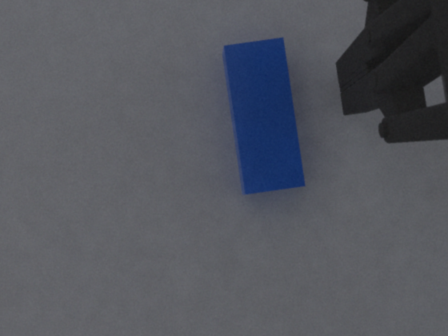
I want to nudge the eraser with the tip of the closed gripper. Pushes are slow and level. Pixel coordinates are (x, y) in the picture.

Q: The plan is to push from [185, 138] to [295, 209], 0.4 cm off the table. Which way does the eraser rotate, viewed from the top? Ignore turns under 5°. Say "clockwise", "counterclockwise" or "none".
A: counterclockwise
